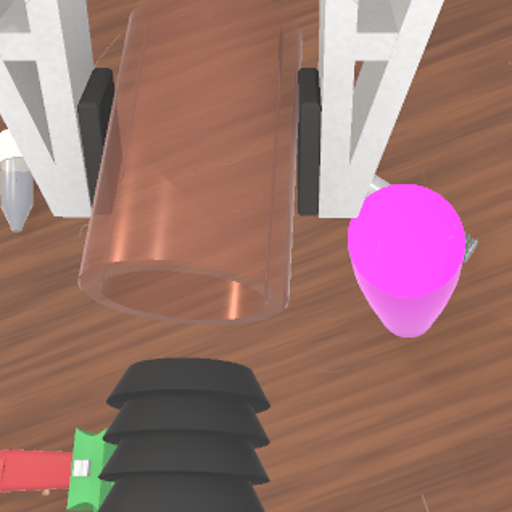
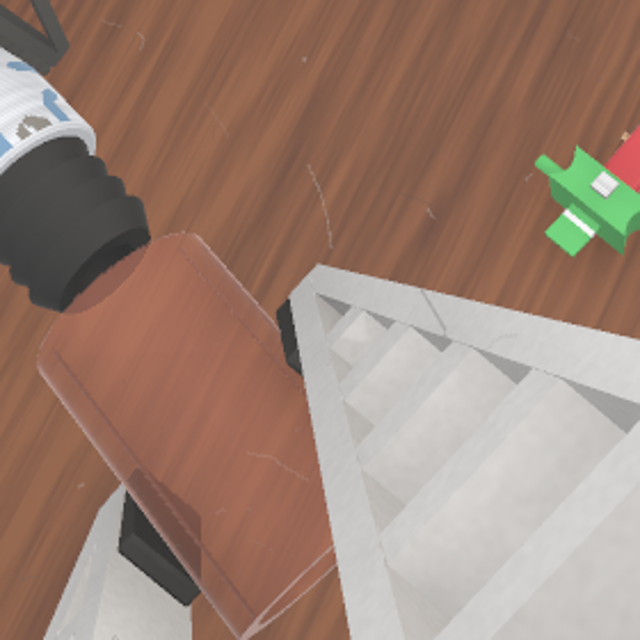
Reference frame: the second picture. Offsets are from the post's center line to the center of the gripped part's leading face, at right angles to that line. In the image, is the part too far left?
Yes
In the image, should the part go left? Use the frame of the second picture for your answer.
No
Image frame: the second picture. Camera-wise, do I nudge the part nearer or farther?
farther
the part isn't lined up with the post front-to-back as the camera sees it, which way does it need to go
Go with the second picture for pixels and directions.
back, away from the camera
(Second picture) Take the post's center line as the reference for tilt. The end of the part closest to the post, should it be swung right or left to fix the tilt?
It should be swung left.
